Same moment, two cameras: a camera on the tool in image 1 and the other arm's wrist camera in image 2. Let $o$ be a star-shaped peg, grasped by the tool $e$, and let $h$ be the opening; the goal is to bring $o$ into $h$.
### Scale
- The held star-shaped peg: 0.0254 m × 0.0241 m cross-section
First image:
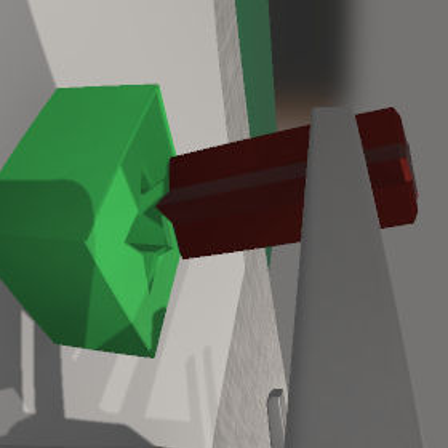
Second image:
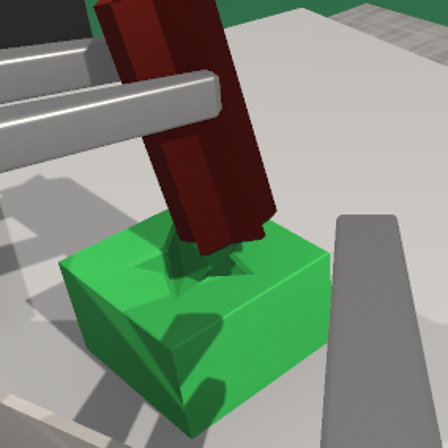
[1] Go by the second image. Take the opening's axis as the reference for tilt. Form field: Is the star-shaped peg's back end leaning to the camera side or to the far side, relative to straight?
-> The back end leans 14.5° to the far side.
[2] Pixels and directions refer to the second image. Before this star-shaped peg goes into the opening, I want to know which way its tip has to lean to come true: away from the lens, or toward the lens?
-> Away from the lens
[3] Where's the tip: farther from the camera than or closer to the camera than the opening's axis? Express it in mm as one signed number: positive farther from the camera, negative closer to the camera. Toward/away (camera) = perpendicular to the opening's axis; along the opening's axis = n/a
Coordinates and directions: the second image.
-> 1.3
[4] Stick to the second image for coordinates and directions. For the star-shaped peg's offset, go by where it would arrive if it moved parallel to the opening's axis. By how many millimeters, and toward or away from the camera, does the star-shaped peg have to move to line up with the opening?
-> 1.3 mm toward the camera.
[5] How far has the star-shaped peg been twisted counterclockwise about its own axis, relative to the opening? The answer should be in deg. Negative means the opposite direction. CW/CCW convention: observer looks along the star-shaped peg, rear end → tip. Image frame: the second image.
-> -14.5
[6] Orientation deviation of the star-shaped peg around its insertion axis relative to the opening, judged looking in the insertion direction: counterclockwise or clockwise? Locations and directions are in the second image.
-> clockwise
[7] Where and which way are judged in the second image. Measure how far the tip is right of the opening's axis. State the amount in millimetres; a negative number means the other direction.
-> 9.6
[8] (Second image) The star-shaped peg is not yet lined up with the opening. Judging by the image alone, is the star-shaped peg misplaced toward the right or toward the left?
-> Toward the right
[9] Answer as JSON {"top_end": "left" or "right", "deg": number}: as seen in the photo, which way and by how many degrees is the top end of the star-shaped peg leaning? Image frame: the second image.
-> {"top_end": "left", "deg": 9.8}
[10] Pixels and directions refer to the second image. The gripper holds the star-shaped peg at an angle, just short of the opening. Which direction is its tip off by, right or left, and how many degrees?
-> Right, 9.8 degrees
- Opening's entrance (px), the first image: (153, 223)
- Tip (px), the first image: (180, 209)
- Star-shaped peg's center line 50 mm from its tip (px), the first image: (376, 171)
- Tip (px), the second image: (231, 235)
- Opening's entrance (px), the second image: (194, 256)
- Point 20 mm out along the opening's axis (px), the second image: (182, 185)
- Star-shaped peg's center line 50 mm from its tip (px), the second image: (161, 24)
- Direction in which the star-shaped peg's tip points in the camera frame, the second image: [0.22, 0.86, 0.47]
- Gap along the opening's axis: 3.8 mm
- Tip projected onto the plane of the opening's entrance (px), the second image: (233, 248)
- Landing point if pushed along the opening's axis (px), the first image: (166, 208)
